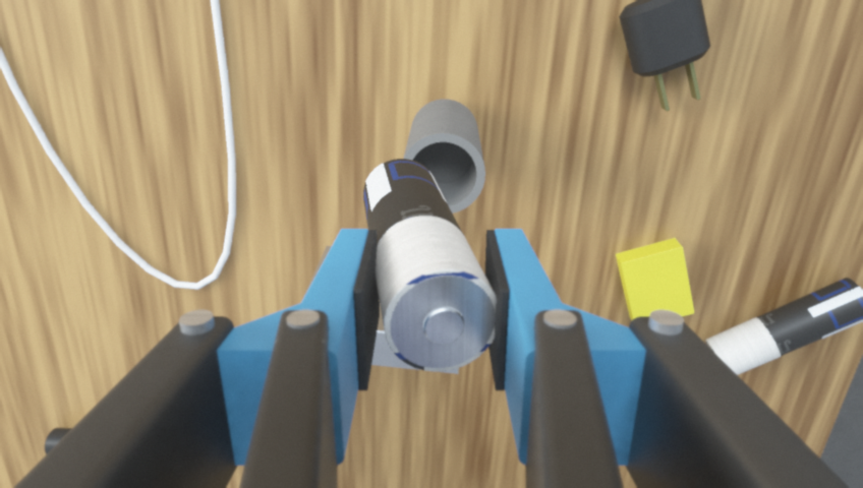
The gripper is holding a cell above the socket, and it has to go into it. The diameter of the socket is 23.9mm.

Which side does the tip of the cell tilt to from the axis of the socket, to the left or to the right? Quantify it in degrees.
left, 10 deg
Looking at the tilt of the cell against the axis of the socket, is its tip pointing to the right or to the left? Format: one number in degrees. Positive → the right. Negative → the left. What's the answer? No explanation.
-10
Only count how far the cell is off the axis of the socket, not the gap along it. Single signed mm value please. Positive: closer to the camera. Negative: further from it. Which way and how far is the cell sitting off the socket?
7.0
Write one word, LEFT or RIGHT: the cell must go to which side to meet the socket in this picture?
RIGHT
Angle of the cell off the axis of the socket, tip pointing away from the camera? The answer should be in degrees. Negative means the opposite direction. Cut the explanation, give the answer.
+2
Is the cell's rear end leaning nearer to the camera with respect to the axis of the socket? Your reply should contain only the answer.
yes
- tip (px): [400, 194]
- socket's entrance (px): [442, 175]
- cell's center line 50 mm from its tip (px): [426, 273]
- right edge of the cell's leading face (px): [436, 196]
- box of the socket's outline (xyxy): [409, 142, 476, 206]
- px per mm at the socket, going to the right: 2.8
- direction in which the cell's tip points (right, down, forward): [-0.15, -0.40, 0.90]
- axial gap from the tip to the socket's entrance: 44.4 mm
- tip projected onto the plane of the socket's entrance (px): [409, 151]
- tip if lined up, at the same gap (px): [441, 222]
